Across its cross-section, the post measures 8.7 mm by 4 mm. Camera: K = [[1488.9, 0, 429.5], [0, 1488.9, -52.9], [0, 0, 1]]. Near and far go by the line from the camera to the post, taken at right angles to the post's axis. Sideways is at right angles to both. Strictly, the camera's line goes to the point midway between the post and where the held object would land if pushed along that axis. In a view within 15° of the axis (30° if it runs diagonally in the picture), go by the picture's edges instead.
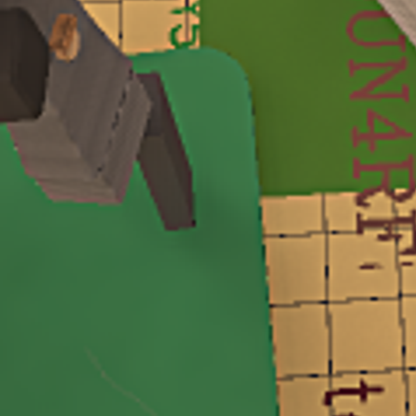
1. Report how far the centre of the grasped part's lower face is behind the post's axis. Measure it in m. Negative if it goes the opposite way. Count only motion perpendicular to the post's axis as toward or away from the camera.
-0.005
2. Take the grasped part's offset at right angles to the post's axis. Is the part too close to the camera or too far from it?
Too close
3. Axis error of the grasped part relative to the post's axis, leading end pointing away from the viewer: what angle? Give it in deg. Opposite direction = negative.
-8
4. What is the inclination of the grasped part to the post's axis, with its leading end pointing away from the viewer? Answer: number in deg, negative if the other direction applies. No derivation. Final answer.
-8
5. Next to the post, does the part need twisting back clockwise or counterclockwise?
counterclockwise
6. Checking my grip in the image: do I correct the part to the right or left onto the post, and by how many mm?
Right, 7 mm
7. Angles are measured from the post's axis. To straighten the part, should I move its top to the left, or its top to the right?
Top to the right
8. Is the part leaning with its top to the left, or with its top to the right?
Top to the left
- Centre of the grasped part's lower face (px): (101,150)
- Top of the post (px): (143,105)
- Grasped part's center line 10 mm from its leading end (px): (74,107)
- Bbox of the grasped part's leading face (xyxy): [47, 96, 153, 206]
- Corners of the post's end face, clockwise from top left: (125,75), (158,71), (162,135), (128,139)
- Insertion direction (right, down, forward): [0.00, 0.52, 0.85]
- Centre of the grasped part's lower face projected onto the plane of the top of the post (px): (105,158)
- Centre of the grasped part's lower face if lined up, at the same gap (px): (140,96)
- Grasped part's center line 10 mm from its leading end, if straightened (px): (85,114)
